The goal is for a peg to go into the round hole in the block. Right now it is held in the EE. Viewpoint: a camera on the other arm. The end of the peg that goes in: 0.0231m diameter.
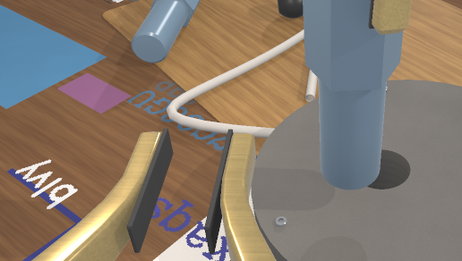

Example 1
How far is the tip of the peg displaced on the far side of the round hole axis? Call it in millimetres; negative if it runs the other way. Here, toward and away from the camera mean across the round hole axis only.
-14
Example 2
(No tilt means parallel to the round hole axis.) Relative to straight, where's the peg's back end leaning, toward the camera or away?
It's leaning toward the camera.
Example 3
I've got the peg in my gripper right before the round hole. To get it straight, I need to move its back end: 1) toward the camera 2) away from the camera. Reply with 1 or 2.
2
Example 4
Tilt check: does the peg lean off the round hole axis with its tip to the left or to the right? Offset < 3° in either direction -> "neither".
neither
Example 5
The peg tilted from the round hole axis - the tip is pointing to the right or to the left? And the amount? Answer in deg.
2° left
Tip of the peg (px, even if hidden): x=350, y=169
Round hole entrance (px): x=381, y=168
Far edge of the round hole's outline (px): x=380, y=149
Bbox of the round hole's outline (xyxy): [352, 149, 410, 189]
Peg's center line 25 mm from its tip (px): x=351, y=123
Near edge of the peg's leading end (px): x=349, y=189
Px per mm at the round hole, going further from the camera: 1.6
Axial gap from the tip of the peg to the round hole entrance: 13 mm
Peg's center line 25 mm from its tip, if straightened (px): x=348, y=118
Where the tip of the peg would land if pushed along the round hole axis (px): x=350, y=193
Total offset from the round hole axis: 19 mm
